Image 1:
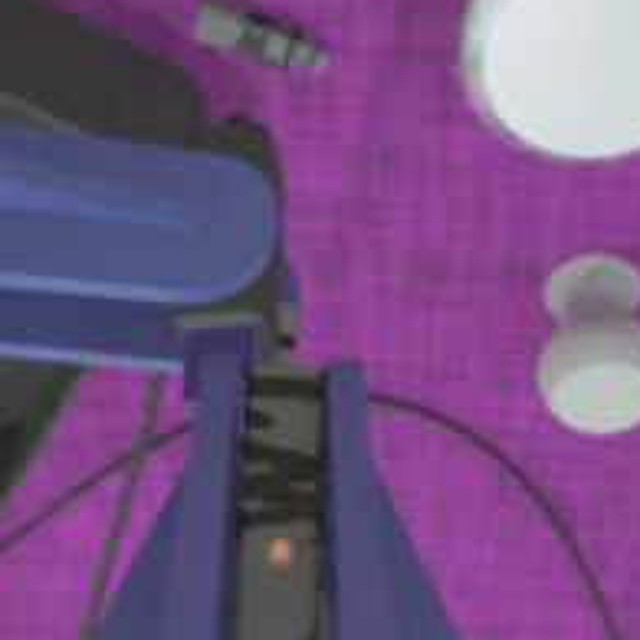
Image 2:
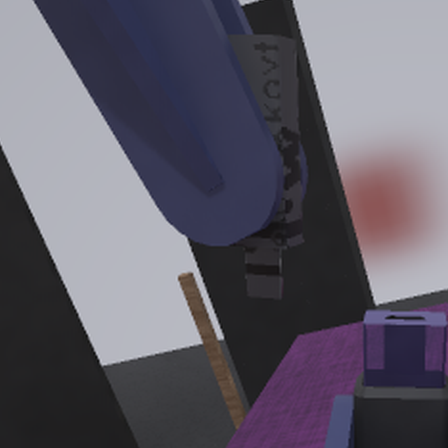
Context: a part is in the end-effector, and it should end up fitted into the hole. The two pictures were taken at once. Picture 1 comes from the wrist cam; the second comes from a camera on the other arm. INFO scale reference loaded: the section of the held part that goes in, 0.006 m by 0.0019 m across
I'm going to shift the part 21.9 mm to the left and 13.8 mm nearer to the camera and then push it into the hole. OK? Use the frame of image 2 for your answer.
No. That move goes the wrong way. Turn the part 13 degrees anticlockwise, as seen from its rear end. Shift the part 21.9 mm to the right and 13.8 mm nearer to the camera. Then slide it straight in.
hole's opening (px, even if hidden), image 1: [225, 421]
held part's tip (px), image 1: [286, 318]
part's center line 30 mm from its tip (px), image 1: [276, 590]
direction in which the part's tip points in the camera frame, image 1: [0.02, -0.89, 0.45]
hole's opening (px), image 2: [405, 317]
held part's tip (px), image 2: [266, 296]
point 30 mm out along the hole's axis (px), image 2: [410, 100]
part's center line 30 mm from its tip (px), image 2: [255, 96]
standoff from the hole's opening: 0.2 mm
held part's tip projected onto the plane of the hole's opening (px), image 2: [266, 297]
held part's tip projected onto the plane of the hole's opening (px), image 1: [286, 316]

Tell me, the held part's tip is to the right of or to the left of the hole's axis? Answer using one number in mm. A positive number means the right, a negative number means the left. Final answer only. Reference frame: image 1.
+6.5

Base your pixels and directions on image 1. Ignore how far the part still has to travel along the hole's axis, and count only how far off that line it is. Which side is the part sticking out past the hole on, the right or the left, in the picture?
right
